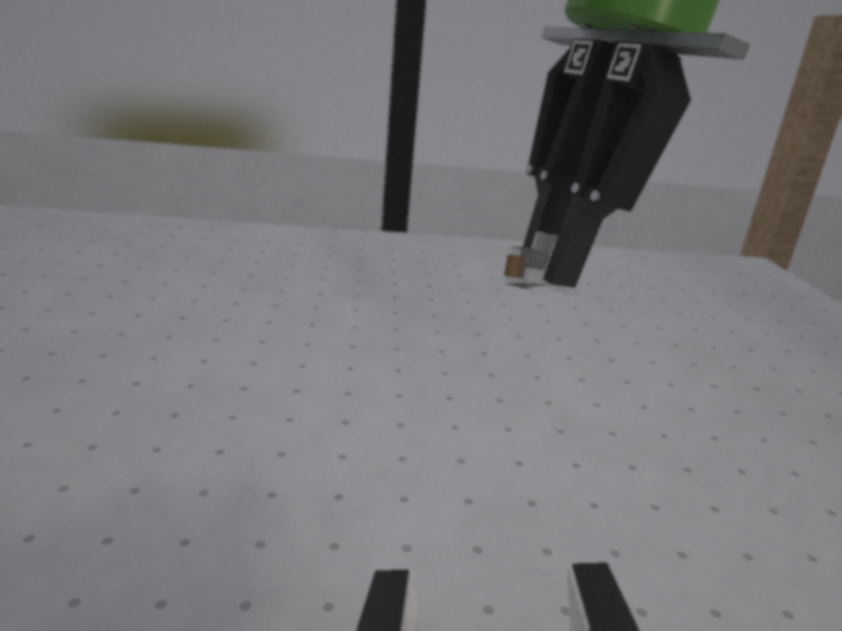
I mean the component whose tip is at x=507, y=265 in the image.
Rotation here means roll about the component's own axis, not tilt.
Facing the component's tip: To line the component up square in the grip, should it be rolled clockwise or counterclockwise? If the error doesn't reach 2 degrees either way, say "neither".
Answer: Clockwise
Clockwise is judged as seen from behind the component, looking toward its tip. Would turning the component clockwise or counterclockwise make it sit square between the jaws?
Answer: Counterclockwise
